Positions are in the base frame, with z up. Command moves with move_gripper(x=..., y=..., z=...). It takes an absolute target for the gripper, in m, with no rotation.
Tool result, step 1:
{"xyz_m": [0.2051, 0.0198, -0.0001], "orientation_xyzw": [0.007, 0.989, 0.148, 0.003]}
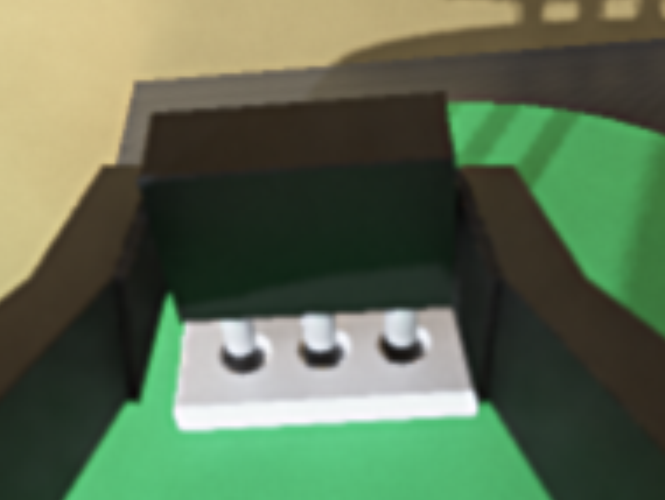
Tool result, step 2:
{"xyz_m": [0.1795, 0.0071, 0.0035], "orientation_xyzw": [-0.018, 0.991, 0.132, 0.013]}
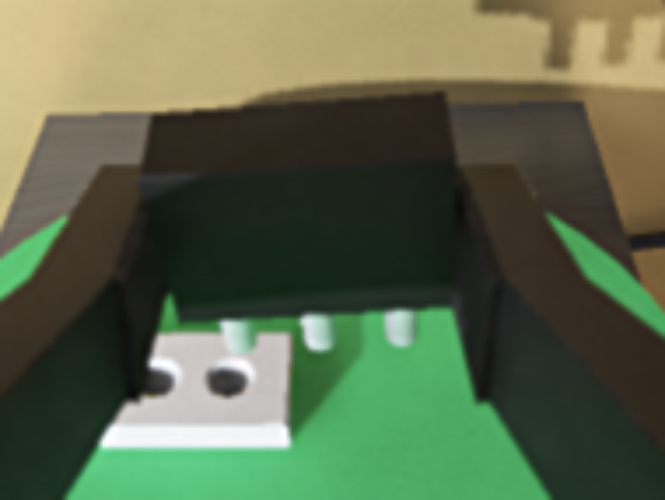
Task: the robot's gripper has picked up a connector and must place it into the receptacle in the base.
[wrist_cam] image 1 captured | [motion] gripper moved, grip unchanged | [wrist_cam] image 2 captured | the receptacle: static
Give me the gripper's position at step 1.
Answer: [0.2051, 0.0198, -0.0001]
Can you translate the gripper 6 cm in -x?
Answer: move_gripper(x=0.1195, y=0.0071, z=0.0035)
